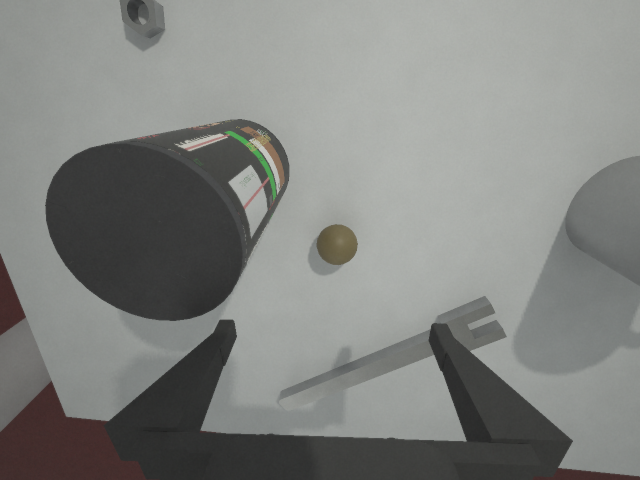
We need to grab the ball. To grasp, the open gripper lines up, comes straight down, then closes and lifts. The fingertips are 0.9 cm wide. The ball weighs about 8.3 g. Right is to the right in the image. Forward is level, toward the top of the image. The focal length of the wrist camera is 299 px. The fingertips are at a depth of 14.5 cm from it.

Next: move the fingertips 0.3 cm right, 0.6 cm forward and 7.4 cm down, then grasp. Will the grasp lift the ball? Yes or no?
No

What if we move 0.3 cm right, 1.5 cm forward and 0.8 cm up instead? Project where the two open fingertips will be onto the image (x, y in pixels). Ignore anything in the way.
[232, 314] and [446, 317]

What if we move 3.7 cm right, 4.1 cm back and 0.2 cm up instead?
[312, 391] and [490, 396]

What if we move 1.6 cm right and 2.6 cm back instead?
[272, 367] and [453, 371]

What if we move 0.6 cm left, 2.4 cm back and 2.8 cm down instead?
[244, 327] and [399, 330]

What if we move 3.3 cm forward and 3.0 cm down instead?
[245, 240] and [422, 242]

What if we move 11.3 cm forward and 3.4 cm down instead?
[227, 71] and [448, 68]

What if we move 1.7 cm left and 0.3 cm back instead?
[203, 331] and [394, 335]

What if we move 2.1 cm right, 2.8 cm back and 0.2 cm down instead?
[282, 368] and [461, 372]
